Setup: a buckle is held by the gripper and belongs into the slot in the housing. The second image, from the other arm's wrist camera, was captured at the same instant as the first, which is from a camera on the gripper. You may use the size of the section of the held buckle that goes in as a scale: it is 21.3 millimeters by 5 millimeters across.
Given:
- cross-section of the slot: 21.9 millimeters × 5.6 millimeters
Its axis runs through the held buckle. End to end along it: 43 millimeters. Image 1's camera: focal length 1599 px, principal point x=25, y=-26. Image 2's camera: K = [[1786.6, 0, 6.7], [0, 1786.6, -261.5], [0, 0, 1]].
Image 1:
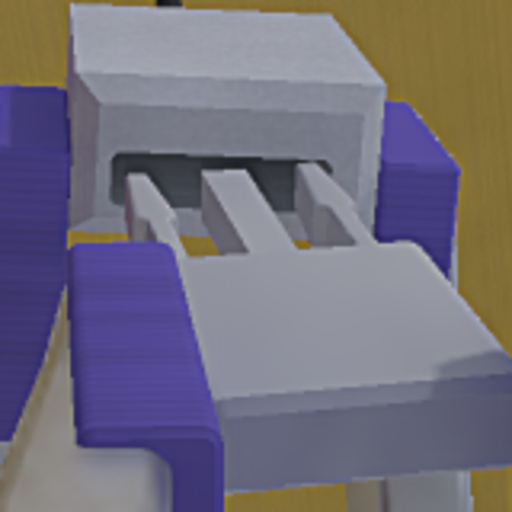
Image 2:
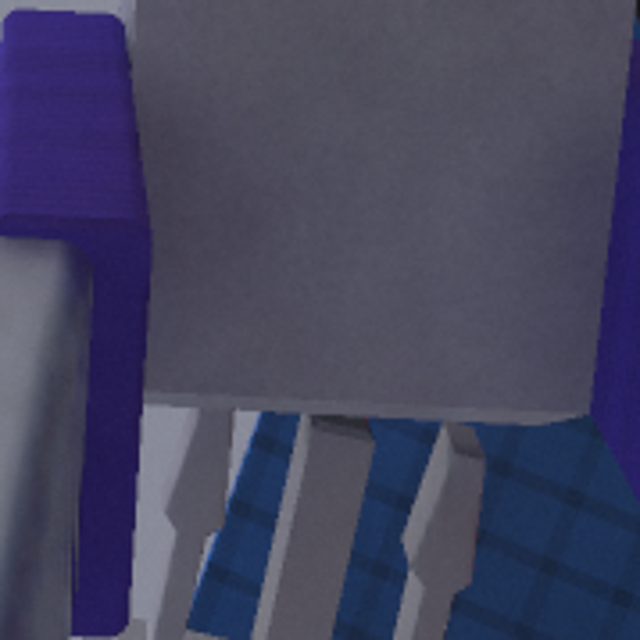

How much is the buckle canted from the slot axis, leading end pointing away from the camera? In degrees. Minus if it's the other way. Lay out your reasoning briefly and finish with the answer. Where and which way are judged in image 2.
Leading end at x=341, y=412
10 mm back along its center line: x=310, y=548
If it were straight, that would be at x=329, y=543
The difference has a component of 10.4 px towards the camera
At about 8.71 px/mm, that's 10.4 / 8.71 = 1.2 mm
Its tail end leans asin(1.2 / 10) = 7° that way, so its leading end points away from the camera
So: 7
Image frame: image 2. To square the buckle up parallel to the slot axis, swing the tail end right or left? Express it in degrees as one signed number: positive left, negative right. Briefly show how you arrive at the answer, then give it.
Leading end at x=341, y=412
10 mm back along its center line: x=310, y=548
If it were straight, that would be at x=329, y=543
The difference has a component of 18.9 px left
At about 14.78 px/mm, that's 18.9 / 14.78 = 1.3 mm
Its tail end leans asin(1.3 / 10) = 7° that way, so its leading end points right
So: -7
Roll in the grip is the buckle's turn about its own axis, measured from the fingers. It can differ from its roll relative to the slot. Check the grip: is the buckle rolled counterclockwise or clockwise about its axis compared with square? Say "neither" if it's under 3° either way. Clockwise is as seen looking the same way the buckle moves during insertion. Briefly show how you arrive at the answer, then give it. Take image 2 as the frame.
Across its leading end, its midline runs from x=203, y=382 to x=479, y=443
Square in the fingers, that would run from x=203, y=381 to x=479, y=443
So it's rolled about 0°
So: neither
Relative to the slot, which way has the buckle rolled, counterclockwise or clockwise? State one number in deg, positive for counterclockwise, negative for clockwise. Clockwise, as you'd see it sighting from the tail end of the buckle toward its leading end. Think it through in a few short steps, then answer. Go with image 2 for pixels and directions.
Across its leading end, its midline runs from x=203, y=382 to x=479, y=443
Matched to the slot, that would run from x=204, y=385 to x=477, y=439
So it's rolled about 3° counterclockwise
So: 3
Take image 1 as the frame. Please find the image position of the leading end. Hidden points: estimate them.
x=221, y=191
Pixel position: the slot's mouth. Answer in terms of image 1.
x=220, y=183
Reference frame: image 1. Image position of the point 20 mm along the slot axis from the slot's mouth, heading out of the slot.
x=246, y=258
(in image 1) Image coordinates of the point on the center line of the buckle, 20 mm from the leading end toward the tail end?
x=280, y=290
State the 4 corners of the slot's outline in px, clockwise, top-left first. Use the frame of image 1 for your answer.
x=111, y=151, x=333, y=160, x=328, y=214, x=108, y=205
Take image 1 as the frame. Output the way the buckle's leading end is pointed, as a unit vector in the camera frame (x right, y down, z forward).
[-0.14, -0.29, 0.95]
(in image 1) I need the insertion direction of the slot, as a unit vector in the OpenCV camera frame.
[0.01, -0.20, 0.98]
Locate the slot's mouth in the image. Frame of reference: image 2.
x=341, y=382
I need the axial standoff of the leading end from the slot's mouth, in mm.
2.1
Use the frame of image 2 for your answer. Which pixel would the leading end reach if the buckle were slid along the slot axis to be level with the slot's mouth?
x=343, y=384
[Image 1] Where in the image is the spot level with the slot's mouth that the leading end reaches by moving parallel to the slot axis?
x=219, y=184
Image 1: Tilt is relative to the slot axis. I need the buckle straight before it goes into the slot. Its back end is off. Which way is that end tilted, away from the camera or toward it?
Away from the camera.
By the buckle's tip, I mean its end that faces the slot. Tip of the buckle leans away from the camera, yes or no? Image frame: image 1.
No
